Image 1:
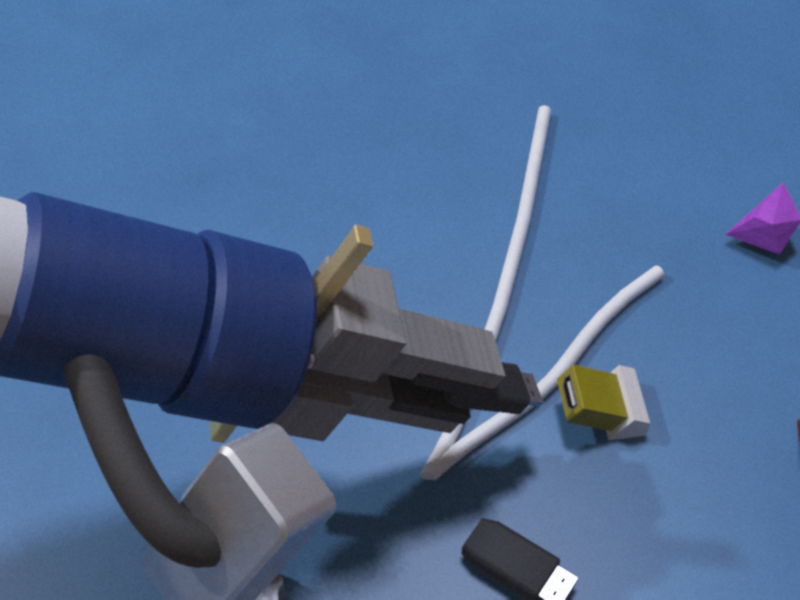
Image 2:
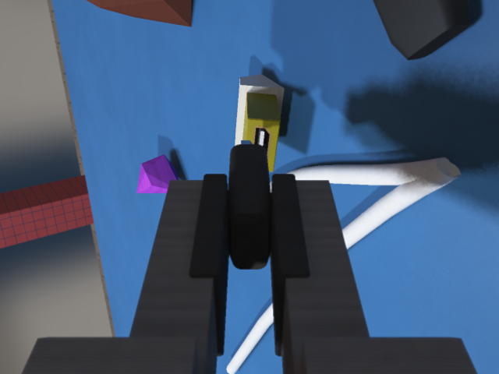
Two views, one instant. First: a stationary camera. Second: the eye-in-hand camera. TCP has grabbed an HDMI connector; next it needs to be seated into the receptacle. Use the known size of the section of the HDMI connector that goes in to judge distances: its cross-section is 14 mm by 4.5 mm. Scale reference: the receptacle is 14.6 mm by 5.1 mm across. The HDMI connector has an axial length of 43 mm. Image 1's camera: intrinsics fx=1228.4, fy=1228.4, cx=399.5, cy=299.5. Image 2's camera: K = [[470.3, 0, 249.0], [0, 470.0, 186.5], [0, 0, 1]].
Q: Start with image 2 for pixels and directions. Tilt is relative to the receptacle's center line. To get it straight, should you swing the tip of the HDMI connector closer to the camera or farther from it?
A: closer
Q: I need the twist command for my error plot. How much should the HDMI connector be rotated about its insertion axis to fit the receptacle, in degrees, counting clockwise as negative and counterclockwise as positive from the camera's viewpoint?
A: -5°
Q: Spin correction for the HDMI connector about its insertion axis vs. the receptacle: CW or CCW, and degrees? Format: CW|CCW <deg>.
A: CW 5
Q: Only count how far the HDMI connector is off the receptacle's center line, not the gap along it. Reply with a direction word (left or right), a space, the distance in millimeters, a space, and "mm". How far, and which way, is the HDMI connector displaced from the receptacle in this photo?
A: left 4 mm
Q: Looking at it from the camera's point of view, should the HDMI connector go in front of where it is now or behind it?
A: behind
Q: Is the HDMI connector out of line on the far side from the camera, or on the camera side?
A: On the camera side, 8 mm.
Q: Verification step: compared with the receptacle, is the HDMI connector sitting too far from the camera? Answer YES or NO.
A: NO
